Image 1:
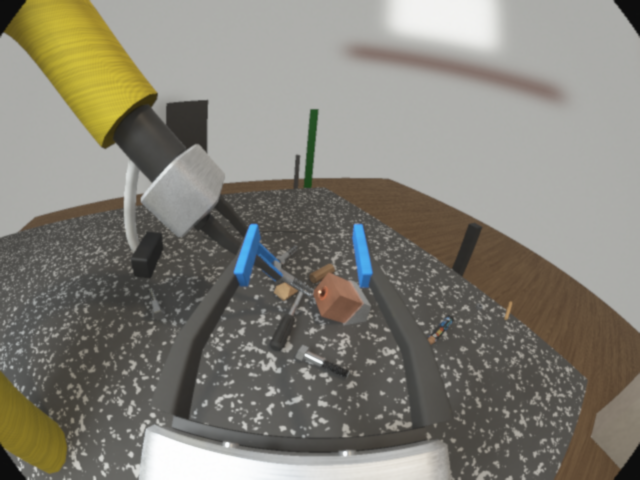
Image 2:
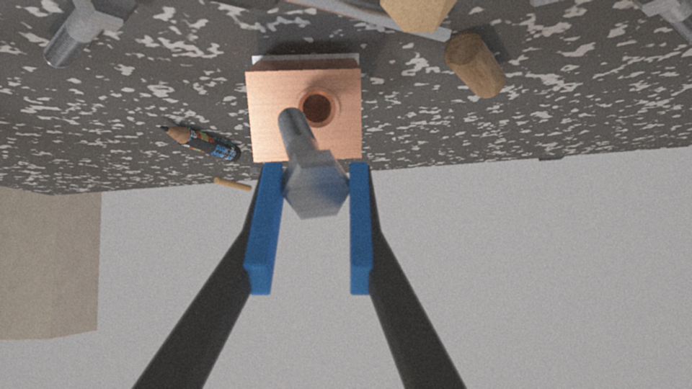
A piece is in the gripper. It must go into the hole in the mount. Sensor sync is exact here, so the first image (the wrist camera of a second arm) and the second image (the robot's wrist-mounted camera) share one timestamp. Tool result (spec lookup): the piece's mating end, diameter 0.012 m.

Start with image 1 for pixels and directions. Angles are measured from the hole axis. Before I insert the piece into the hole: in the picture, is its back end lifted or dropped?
Lifted
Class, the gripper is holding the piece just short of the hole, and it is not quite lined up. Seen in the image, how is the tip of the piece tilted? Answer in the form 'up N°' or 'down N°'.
down 9.9°
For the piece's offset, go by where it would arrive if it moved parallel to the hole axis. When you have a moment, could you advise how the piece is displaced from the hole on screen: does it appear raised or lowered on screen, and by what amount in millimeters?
Lowered, 5.7 mm
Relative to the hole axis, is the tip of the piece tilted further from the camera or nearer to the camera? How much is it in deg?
nearer, 5.5 degrees
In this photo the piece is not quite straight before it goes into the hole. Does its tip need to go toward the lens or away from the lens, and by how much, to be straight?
Away from the lens, 5.5°
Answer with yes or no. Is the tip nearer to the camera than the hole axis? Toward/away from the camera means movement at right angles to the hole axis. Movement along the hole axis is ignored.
yes
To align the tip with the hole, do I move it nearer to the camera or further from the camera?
further
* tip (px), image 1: (311, 293)
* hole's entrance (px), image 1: (321, 292)
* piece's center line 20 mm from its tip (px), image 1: (299, 285)
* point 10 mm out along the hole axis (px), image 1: (316, 290)
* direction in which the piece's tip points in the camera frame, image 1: [0.75, 0.56, 0.35]
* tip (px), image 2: (291, 120)
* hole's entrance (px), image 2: (316, 109)
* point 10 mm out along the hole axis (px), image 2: (316, 114)
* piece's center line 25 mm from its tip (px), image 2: (299, 141)
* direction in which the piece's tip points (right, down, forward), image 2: [-0.22, -0.45, 0.87]
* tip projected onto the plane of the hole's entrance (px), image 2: (293, 109)
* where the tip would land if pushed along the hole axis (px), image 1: (323, 297)
